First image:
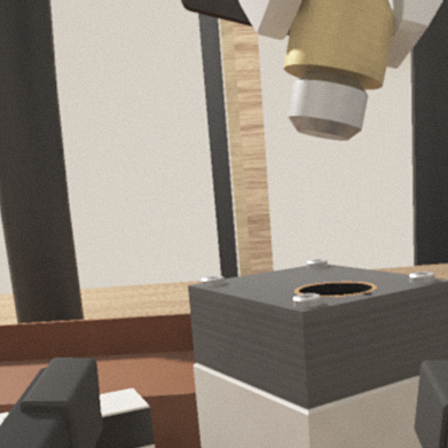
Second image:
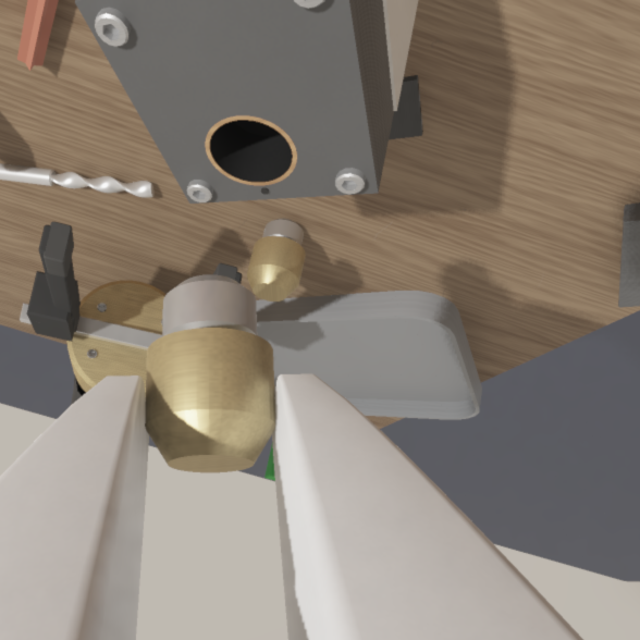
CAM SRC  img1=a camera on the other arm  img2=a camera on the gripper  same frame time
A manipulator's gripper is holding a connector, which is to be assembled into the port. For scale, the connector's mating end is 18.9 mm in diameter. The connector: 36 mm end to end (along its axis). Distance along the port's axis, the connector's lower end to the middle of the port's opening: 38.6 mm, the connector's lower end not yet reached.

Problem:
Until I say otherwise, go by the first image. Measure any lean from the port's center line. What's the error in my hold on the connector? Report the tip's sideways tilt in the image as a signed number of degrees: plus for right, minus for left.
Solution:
-13.4°
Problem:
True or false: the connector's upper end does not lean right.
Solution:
false
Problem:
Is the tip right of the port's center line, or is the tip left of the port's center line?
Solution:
left
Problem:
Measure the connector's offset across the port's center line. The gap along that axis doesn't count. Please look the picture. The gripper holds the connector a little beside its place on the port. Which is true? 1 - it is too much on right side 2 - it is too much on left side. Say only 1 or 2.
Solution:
2
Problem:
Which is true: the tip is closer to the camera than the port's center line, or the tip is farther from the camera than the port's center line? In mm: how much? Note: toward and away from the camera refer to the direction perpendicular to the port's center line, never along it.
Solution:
4 mm farther
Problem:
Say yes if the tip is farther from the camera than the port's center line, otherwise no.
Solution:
yes
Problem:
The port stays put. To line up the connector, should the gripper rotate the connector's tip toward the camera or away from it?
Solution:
Rotate the tip 4.2° away from the camera.
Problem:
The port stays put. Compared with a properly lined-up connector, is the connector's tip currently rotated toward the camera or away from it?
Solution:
The tip is rotated 4.2° toward the camera.
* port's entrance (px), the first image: (335, 288)
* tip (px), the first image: (322, 135)
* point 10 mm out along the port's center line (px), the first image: (333, 250)
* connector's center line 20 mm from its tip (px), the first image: (337, 52)
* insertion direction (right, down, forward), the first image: [0.06, 0.97, 0.25]
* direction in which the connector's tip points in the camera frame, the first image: [-0.17, 0.97, 0.20]
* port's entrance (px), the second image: (250, 153)
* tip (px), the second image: (209, 291)
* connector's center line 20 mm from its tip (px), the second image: (210, 383)
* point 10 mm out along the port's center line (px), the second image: (240, 189)
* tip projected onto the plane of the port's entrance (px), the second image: (250, 139)
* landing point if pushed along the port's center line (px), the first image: (329, 286)
